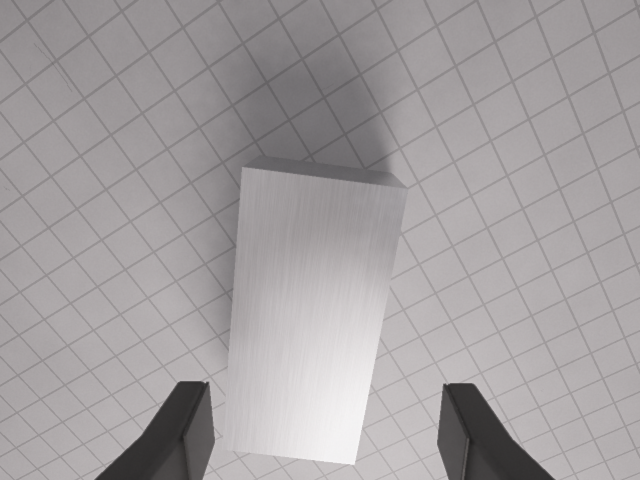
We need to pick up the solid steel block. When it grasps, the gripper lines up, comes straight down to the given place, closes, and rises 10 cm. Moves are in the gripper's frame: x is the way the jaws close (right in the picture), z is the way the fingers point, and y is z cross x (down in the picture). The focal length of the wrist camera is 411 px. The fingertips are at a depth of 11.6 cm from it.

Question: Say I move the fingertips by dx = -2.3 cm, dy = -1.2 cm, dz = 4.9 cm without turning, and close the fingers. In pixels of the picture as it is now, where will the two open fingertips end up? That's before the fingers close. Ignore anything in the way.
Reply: [184, 297] and [348, 298]

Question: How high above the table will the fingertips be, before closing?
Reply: 1.0 cm

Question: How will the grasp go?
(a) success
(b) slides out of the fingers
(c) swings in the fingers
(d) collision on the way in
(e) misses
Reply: d

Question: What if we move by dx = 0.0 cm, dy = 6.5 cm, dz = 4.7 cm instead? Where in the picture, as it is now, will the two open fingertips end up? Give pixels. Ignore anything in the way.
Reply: [252, 459] and [398, 460]

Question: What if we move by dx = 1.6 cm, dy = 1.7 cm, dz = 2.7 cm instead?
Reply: [280, 400] and [460, 401]

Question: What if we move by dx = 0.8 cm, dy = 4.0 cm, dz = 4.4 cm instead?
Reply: [267, 418] and [422, 420]
